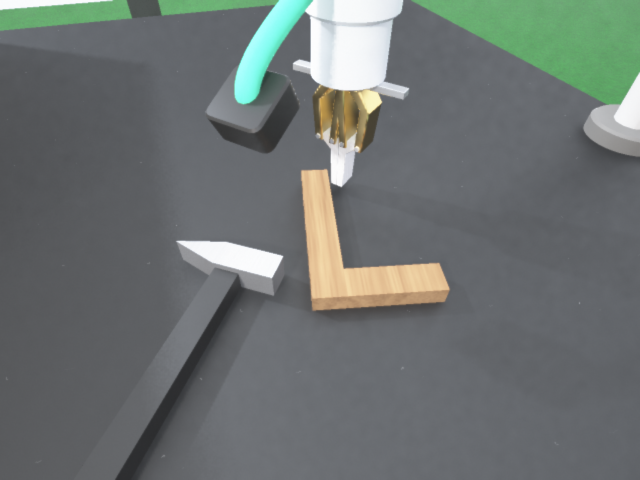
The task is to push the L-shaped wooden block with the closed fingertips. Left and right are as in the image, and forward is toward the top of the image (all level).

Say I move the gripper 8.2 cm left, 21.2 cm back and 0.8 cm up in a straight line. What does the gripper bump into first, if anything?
The L-shaped wooden block
